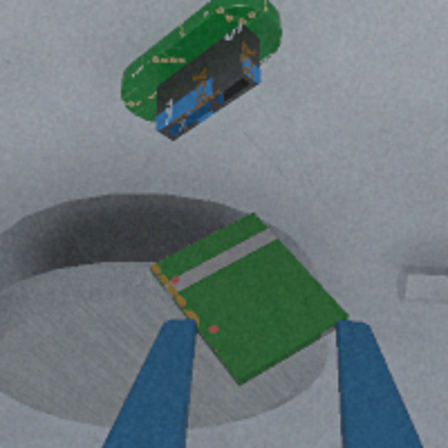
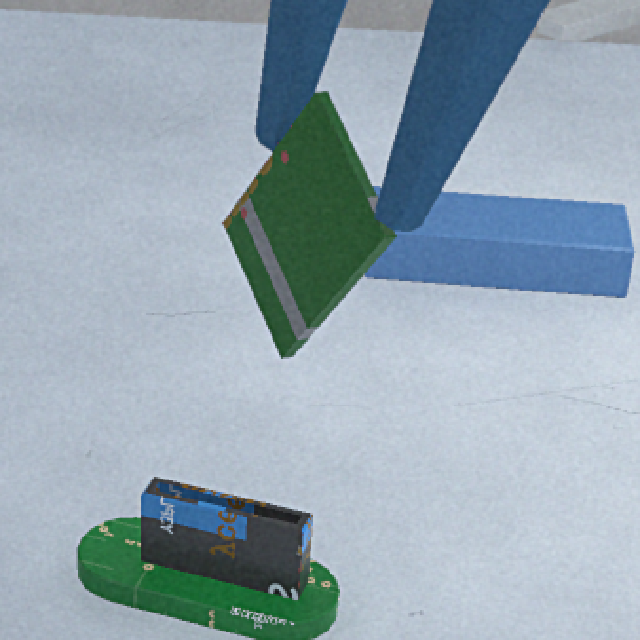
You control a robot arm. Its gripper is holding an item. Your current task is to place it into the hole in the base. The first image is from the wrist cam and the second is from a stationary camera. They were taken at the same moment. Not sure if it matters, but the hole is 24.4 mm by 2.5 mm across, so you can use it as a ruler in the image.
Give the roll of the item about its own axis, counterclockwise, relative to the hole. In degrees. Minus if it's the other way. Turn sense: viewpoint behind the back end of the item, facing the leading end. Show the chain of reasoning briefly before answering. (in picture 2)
Across its leading end, its midline runs from (227, 223) to (286, 358)
Matched to the hole, that would run from (190, 244) to (322, 334)
So it's rolled about 41° clockwise
Answer: -41

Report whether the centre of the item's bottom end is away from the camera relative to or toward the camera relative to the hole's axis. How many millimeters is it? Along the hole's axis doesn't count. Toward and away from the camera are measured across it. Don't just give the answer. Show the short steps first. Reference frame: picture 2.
Picture 2: leading end at (256, 289), hole at (226, 502)
Picture 1: leading end at (202, 241), hole at (206, 108)
Let g be the gap along the axis, d the offset away from picture 2's camera, and s the offset to the right in picture 2
s ≈ 3.0 mm
In picture 2 it looks 32.0 mm out along the axis: 0.81 g + 0.58 d = 32.0
In picture 1 it looks -0.6 mm across the axis (right is positive): -0.89 d + 0.46 s = -0.6
Solving: g = 37.9 mm, d = 2.2 mm
Answer: 2.2 mm away

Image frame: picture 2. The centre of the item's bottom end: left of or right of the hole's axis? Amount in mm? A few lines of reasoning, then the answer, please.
Leading end at (256, 289), hole at (226, 502)
Gap along the axis ≈ 37.8 mm
Pushed straight in, it lands at (245, 495)
Its miss has a component of 18.6 px right
Scale that way ≈ 6.21 px/mm
Offset = 18.6 / 6.21 = 3.0 mm
Answer: 3.0 mm right

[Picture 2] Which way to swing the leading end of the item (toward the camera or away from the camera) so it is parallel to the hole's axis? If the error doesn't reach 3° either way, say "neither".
toward

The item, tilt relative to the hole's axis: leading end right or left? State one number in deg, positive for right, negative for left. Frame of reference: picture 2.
-23
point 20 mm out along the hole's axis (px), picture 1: (206, 181)
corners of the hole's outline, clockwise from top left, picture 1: (164, 131), (242, 77), (250, 84), (172, 136)
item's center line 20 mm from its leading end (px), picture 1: (258, 307)
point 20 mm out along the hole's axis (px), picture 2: (231, 397)
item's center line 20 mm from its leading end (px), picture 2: (316, 213)
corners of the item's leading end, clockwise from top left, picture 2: (221, 223), (233, 222), (292, 357), (280, 359)
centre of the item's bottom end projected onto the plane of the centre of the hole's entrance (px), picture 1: (203, 96)

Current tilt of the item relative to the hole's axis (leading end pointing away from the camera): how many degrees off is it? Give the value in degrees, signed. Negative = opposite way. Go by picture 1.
11

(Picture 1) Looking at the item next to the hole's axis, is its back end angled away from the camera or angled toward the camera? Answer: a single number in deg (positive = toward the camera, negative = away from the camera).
11
